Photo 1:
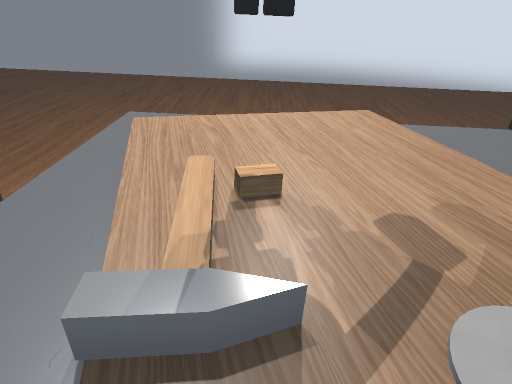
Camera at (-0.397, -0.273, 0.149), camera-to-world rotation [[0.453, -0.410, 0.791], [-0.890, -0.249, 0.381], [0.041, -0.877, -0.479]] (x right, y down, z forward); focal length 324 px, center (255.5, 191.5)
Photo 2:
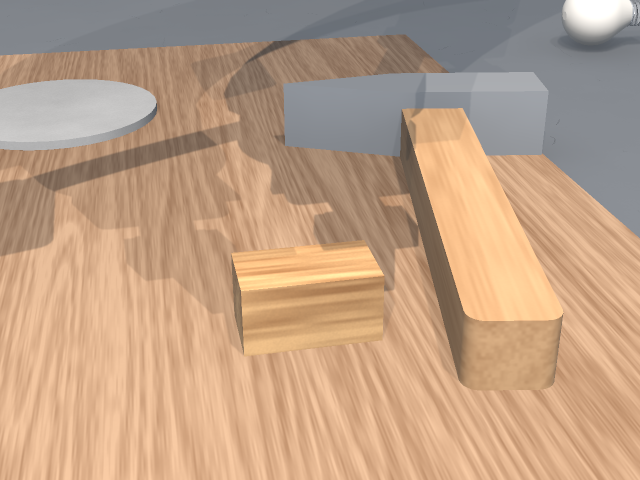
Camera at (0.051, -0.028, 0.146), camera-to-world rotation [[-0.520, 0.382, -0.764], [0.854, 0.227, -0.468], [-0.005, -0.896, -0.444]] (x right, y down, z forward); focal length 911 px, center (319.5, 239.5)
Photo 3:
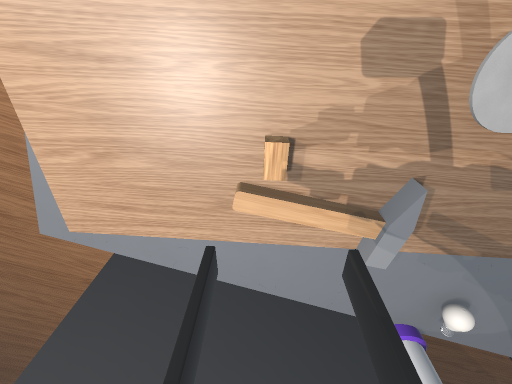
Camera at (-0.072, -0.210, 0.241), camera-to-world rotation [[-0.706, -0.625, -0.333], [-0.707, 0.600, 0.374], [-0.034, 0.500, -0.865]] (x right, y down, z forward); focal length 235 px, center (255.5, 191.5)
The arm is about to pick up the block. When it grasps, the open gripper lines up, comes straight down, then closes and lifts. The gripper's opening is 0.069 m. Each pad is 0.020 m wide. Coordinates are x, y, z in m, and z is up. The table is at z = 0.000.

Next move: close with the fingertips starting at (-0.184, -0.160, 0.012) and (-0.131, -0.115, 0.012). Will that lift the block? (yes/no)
yes
